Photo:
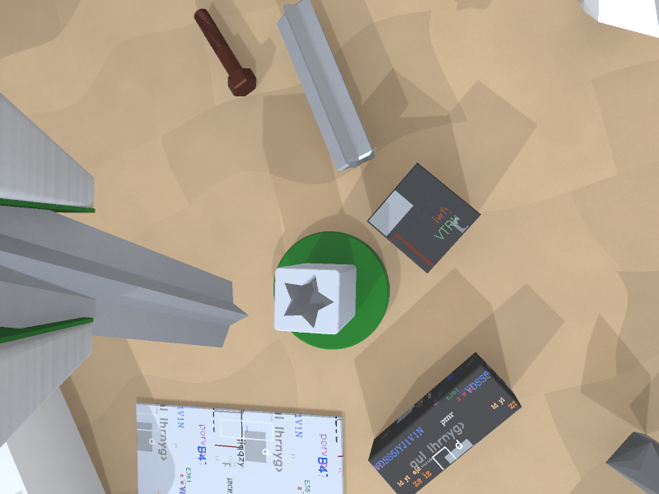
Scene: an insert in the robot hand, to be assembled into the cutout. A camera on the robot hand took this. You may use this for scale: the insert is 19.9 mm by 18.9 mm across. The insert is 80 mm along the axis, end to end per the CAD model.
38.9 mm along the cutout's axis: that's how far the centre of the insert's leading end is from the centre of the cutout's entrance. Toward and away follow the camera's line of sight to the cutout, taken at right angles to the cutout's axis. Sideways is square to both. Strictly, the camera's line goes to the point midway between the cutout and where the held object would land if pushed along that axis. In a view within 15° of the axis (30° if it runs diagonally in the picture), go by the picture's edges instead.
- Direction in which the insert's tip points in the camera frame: [0.27, 0.27, 0.92]
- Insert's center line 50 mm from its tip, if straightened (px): [98, 354]
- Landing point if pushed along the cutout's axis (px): [266, 298]
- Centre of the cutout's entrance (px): [306, 300]
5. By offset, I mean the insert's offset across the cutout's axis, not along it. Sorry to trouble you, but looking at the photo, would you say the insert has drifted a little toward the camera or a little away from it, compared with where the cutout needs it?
away
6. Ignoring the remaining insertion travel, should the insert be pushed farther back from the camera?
No.
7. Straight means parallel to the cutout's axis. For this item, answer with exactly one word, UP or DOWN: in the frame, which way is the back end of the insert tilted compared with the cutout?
UP
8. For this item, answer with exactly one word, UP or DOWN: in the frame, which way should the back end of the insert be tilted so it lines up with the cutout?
DOWN
